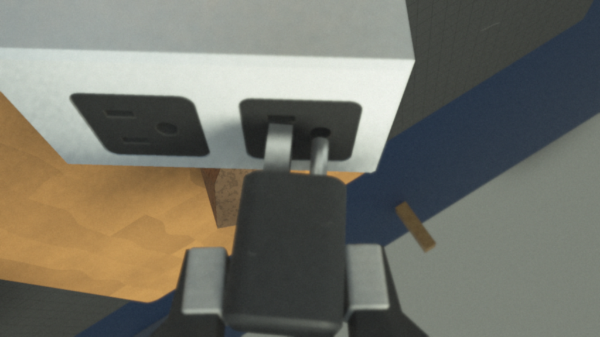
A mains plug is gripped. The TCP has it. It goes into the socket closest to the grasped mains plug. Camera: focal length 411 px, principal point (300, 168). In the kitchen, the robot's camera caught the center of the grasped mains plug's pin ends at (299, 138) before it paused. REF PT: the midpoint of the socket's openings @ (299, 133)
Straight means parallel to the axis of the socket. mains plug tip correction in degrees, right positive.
-3.2

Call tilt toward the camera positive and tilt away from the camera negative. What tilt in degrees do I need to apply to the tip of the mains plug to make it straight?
-1.9°

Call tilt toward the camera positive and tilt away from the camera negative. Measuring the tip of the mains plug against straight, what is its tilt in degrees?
+1.9°

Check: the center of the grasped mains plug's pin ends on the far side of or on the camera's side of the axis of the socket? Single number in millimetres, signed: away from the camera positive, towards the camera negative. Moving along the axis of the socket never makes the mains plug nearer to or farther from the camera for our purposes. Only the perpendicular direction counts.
1

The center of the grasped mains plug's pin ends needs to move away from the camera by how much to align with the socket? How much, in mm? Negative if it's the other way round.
-1
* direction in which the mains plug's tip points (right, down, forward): [0.08, -0.88, 0.47]

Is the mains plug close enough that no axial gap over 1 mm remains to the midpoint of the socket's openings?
yes
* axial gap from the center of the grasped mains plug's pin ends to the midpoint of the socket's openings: 1 mm
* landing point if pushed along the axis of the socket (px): (299, 136)
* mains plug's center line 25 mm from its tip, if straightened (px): (297, 220)
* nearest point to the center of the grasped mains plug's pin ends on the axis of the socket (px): (299, 135)
